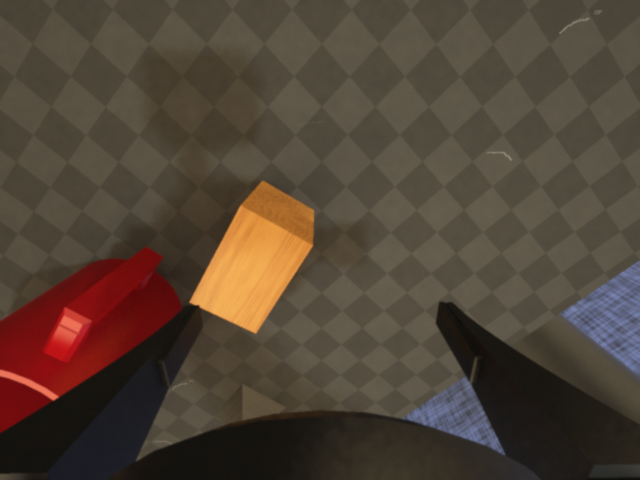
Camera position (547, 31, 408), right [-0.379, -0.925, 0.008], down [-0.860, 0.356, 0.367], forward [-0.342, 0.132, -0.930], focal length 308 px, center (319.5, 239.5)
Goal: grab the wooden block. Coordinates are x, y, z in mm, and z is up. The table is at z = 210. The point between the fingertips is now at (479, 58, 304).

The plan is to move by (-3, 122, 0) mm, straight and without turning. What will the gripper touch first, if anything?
The mug

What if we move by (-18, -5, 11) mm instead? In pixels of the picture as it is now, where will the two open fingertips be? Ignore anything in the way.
(228, 365) and (472, 361)

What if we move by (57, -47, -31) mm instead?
(257, 125) and (487, 122)

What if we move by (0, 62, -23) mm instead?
(108, 328) and (297, 325)

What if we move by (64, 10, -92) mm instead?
(186, 149) and (340, 148)

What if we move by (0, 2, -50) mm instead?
(229, 263) and (400, 261)

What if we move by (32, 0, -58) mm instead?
(209, 205) and (383, 203)

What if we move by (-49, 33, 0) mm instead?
(192, 419) and (393, 416)
